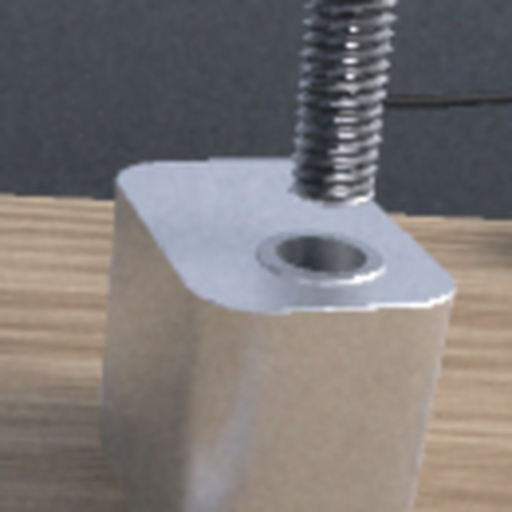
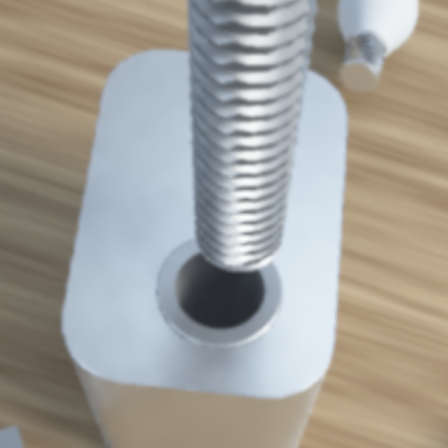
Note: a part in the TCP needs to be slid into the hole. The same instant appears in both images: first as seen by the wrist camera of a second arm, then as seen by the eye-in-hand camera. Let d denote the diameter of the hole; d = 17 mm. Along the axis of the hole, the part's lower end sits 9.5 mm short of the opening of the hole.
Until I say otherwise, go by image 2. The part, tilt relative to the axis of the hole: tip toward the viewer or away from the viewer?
Toward
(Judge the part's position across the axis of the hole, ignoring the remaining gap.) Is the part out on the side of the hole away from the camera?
Yes
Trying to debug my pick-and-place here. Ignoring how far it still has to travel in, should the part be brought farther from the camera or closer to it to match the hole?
Closer
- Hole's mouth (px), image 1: (321, 254)
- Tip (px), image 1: (331, 195)
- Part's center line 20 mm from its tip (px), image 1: (342, 88)
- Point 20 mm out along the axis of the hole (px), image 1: (336, 151)
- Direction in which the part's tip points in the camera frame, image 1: [-0.01, 0.90, 0.43]
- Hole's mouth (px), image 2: (220, 288)
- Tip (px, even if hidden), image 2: (239, 236)
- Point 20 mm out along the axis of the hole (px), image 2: (222, 227)
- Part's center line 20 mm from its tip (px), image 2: (243, 156)
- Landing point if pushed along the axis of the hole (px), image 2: (237, 264)
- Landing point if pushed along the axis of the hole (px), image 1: (324, 242)
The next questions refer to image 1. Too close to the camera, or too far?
Too far.
